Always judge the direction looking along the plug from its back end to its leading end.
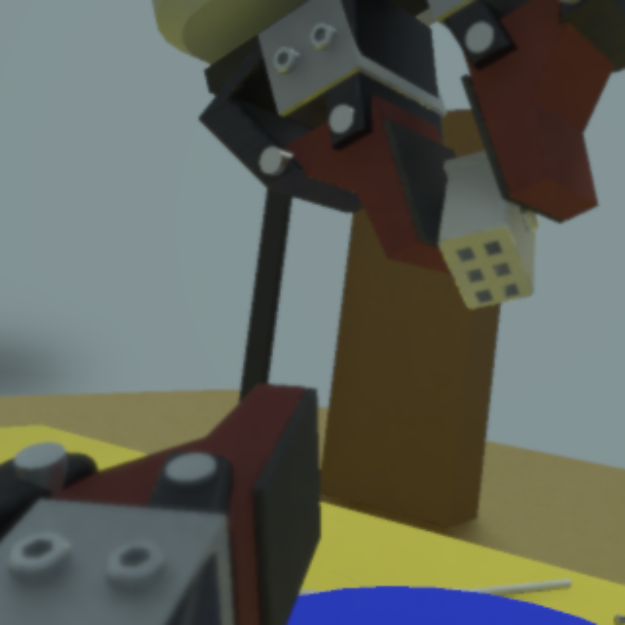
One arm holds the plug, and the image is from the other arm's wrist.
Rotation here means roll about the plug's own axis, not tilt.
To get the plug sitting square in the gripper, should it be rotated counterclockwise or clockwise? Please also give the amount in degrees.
14.5° clockwise
